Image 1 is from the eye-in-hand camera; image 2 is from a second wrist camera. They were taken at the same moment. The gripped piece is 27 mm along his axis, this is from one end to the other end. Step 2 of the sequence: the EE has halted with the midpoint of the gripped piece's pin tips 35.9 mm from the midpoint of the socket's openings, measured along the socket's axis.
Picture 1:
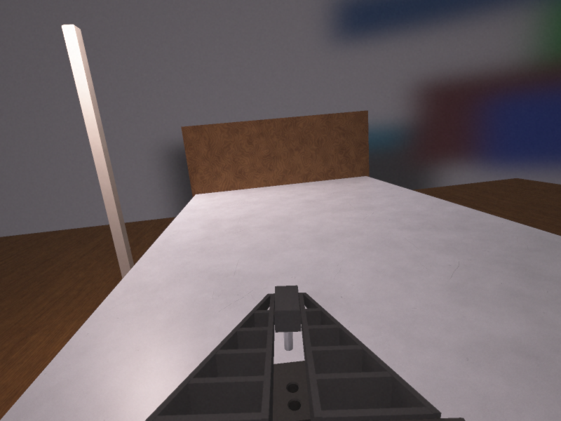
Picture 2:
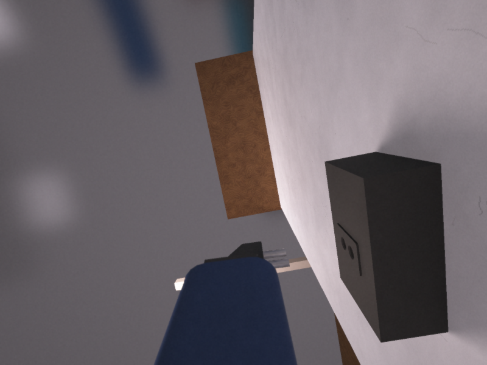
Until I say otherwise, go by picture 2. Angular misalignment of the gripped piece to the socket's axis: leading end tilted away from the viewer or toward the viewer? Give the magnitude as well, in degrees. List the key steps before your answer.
If it were straight, the gripped piece would be seen about 87° from end-on
It's seen about 85° from end-on
Its back end leans 87 - 85 = 2° toward the viewer, so its leading end points away from the viewer
Answer: away, 2 deg
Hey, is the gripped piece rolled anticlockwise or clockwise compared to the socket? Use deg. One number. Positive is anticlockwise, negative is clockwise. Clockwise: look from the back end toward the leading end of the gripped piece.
-3
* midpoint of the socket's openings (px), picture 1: (293, 395)
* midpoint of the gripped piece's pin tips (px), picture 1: (288, 340)
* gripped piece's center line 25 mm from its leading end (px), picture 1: (286, 299)
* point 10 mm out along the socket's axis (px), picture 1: (292, 381)
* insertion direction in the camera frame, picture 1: [0.09, 0.96, 0.25]
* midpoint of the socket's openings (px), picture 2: (347, 247)
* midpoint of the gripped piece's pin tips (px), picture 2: (287, 257)
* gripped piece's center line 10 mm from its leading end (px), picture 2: (271, 259)
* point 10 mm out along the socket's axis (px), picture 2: (330, 250)
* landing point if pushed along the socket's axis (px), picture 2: (346, 246)
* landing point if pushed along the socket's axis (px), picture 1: (293, 393)
